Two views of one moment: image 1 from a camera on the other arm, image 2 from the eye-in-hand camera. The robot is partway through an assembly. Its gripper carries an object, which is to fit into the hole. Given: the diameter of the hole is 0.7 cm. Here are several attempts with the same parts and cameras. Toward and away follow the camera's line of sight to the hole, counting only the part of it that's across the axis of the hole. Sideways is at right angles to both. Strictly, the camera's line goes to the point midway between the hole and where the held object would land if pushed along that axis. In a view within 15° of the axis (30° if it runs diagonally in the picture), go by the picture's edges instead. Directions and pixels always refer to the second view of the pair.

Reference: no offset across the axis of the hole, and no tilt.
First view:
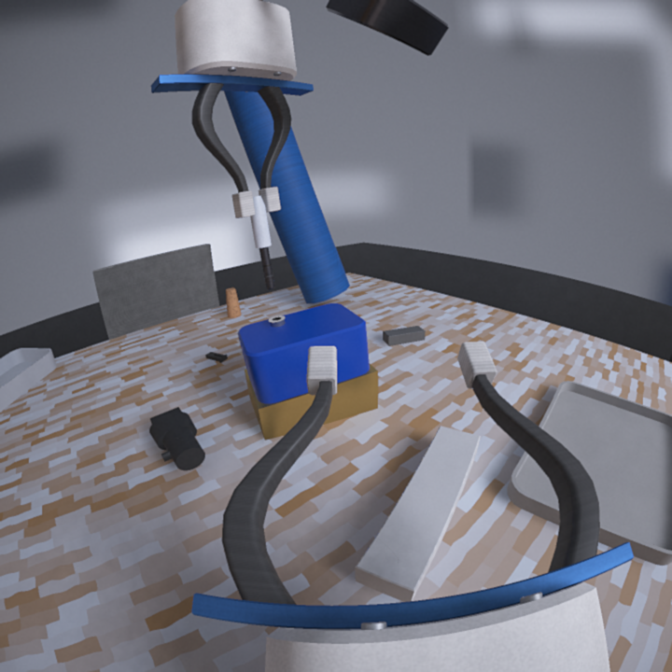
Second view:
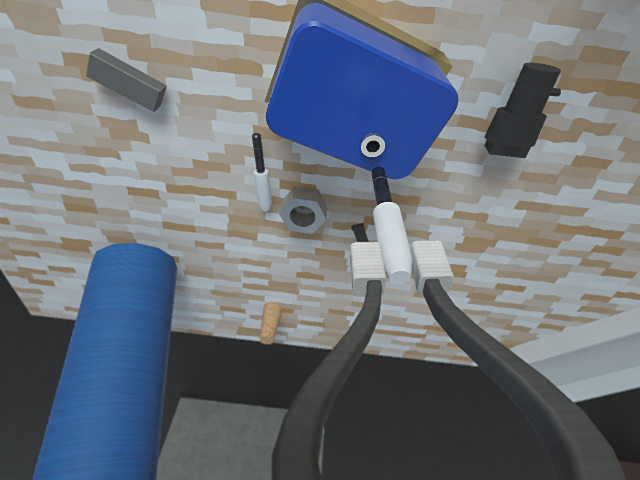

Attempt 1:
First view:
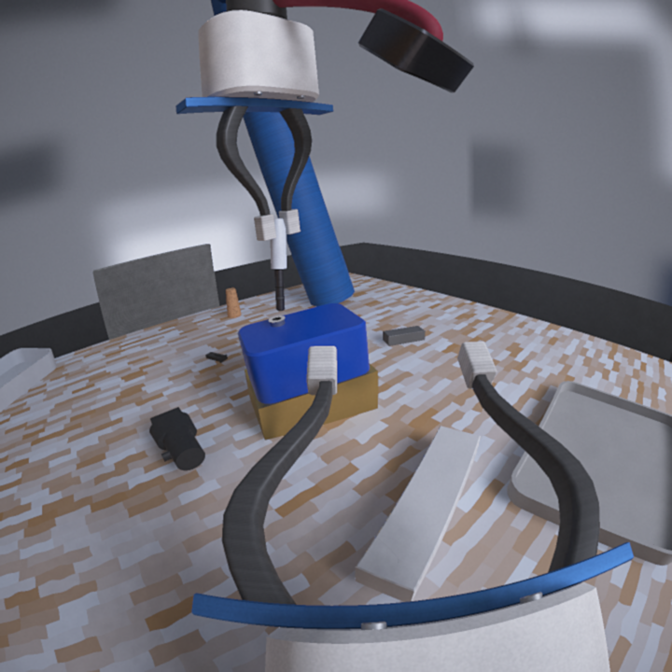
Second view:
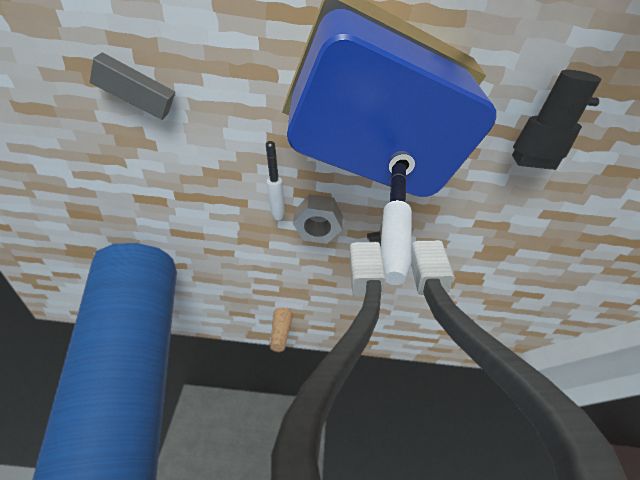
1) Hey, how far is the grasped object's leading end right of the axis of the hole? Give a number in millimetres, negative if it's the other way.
-1.5
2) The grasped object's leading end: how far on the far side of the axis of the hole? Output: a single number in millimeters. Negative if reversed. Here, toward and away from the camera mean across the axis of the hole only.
-3.6
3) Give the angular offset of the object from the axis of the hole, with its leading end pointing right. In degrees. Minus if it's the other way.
9
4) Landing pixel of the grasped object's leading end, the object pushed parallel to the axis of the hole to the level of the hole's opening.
(396, 160)
